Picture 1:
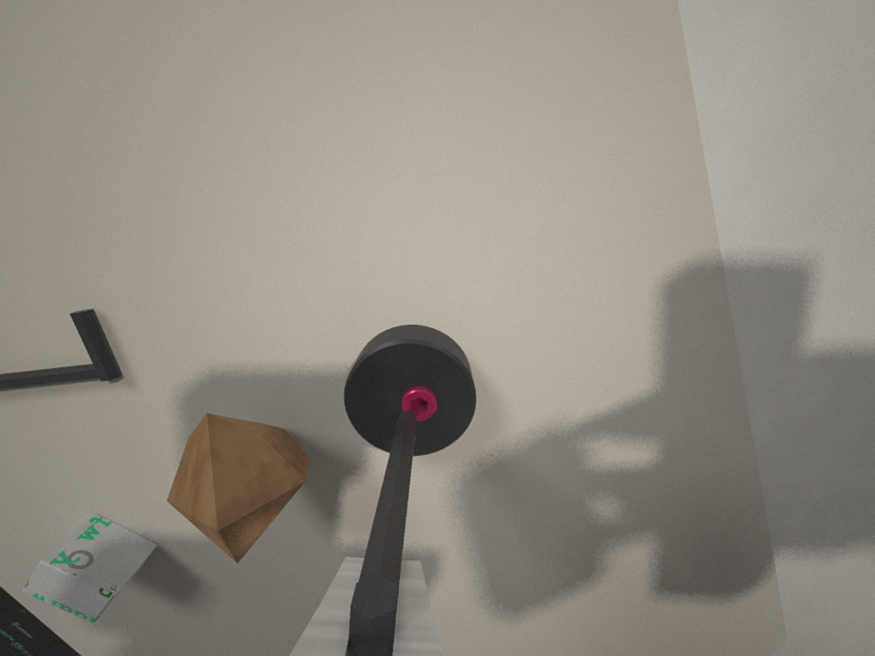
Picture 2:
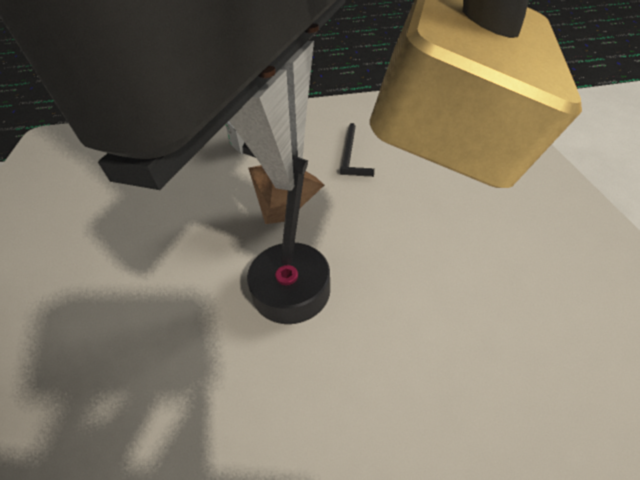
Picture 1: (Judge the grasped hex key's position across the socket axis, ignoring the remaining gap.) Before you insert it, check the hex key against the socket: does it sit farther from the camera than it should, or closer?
Farther

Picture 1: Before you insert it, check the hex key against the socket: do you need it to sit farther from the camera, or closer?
Closer

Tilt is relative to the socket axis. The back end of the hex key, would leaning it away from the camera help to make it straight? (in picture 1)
Yes

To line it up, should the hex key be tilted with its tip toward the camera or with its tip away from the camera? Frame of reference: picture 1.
Tilt it 11° with its tip toward the camera.

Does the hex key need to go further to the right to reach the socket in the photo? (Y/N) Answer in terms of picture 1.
Y
